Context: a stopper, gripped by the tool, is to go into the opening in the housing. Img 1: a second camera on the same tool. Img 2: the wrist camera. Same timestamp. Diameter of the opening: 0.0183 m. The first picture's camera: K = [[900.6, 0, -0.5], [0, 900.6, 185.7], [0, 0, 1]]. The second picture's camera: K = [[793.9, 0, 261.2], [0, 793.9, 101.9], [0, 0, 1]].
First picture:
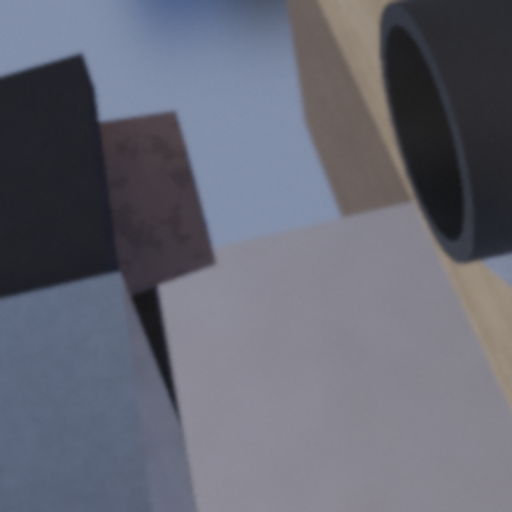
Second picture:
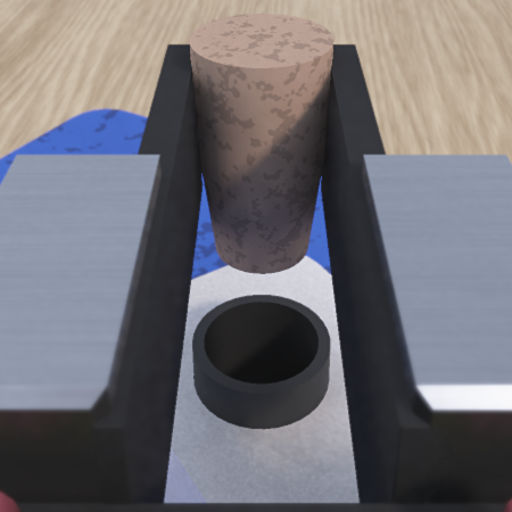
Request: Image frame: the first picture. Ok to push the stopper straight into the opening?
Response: Yes. It's lined up and straight, so guide it straight in.
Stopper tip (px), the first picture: (195, 187)
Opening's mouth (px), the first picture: (421, 133)
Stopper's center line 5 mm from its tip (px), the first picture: (139, 201)
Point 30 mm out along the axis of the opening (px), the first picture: (69, 220)
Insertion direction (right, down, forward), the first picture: [0.94, -0.25, -0.22]
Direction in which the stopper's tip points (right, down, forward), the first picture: [0.94, -0.25, -0.22]
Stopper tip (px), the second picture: (262, 244)
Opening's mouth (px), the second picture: (261, 340)
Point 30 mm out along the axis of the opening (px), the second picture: (261, 179)
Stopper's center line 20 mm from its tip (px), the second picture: (261, 126)
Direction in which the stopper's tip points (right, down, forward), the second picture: [0.00, 0.89, 0.45]
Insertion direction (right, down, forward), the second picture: [0.00, 0.90, 0.45]
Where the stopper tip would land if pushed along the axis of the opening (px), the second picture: (262, 339)
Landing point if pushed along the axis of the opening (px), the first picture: (421, 130)
